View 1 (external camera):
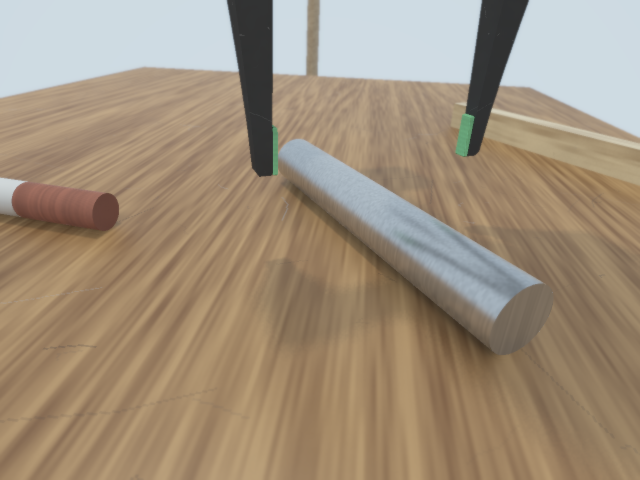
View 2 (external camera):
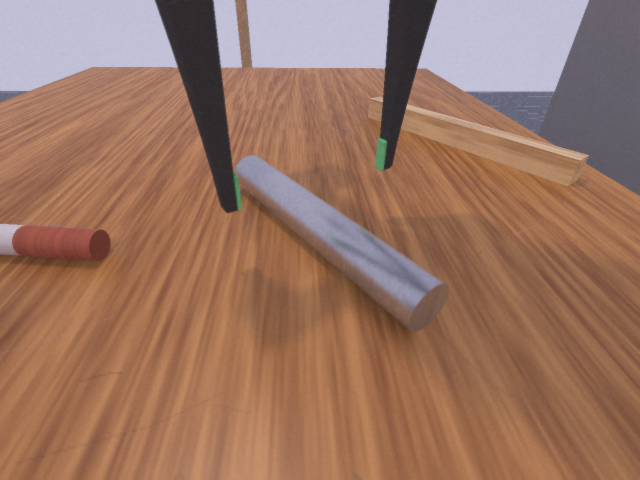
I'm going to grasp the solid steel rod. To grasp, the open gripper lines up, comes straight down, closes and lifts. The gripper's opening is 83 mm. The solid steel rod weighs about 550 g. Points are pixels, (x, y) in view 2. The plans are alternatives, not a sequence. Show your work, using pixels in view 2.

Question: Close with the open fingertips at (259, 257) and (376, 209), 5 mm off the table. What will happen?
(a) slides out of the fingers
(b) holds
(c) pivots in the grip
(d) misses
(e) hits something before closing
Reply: Way in: clear.
The fingers overlap it by 19 mm from their tips.
Width at the pads: 23 mm
Once gripped, the pads press on it head-on.
Weight: about 550 g
Center of mass: (316, 221), 2 mm horizontally from the middle of where it's gripped
The pads can hold that.
Answer: b

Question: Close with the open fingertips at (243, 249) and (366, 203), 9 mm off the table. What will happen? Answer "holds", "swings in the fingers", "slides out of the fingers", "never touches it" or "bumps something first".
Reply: Way in: clear.
The fingers overlap it by 15 mm from their tips.
Width at the pads: 23 mm
Once gripped, the pads press on it head-on.
Weight: about 550 g
Center of mass: (316, 221), 4 mm horizontally from the middle of where it's gripped
The pads can hold that.
Answer: holds

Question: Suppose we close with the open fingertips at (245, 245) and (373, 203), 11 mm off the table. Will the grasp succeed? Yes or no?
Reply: Way in: clear.
The fingers overlap it by 12 mm from their tips.
Width at the pads: 23 mm
Once gripped, the pads press on it about 5° from head-on.
Weight: about 550 g
Center of mass: (316, 221), 1 mm horizontally from the middle of where it's gripped
The pads can hold that.
Answer: Yes
